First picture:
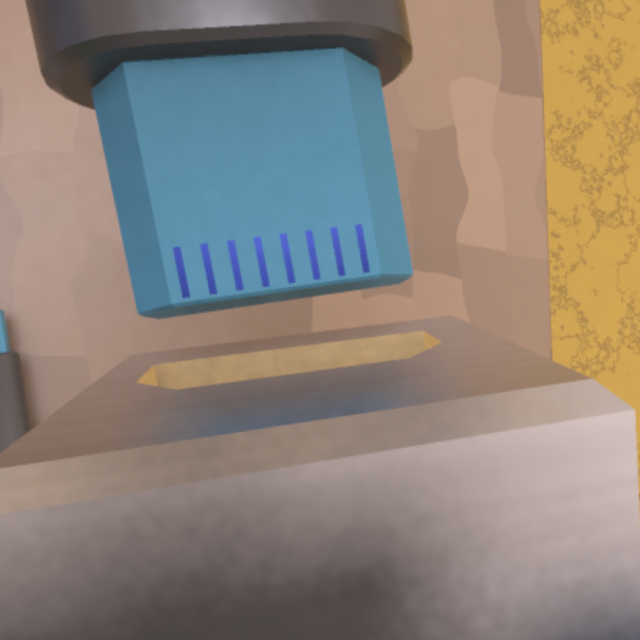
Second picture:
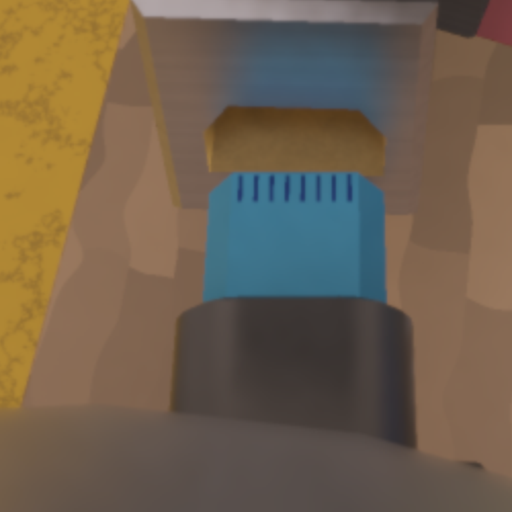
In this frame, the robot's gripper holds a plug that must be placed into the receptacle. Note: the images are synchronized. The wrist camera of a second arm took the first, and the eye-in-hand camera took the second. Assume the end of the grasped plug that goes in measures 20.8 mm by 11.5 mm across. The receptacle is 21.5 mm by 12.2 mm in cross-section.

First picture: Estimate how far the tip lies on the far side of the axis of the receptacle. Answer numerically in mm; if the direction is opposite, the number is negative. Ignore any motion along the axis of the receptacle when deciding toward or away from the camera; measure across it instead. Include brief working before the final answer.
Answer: The first picture: tip at [282, 297], receptacle at [296, 358]
The second picture: tip at [297, 195], receptacle at [295, 142]
Let g be the gap along the axis, d the offset away from the first picture's camera, and s the offset to the right in the first picture
s ≈ -0.3 mm
In the first picture it looks 4.9 mm out along the axis: 0.99 g + 0.16 d = 4.9
In the second picture it looks 6.4 mm out along the axis: 0.77 g + 0.64 d + 0.06 s = 6.4
Solving: g = 4.1 mm, d = 5.1 mm
=> +5.1

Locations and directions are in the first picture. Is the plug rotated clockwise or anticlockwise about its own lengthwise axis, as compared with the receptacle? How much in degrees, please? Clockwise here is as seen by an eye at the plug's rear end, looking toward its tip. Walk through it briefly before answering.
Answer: Across its tip, its midline runs from [141, 317] to [411, 278]
Matched to the receptacle, that would run from [141, 317] to [411, 278]
So it's rolled about 0°
=> 0°

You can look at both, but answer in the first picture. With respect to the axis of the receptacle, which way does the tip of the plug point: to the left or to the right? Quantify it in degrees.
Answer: Right, 2°

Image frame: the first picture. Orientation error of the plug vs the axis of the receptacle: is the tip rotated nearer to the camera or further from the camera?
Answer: Nearer

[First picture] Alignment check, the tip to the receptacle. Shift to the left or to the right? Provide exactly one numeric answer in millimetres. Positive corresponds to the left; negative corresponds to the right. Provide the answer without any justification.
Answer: -0.3

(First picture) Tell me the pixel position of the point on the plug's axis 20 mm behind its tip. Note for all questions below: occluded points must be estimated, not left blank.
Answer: [233, 34]

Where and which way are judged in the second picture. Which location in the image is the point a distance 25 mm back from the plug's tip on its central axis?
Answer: [293, 395]

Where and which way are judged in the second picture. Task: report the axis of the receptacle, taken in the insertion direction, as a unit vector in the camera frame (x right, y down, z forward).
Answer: [0.02, -0.81, 0.58]

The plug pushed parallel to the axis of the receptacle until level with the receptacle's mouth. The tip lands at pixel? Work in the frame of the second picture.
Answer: [299, 168]

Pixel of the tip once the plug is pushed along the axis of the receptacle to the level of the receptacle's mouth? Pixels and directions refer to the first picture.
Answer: [290, 349]

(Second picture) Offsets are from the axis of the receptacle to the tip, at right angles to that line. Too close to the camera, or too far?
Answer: Too far.

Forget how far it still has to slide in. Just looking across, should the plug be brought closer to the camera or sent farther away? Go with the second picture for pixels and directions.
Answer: closer
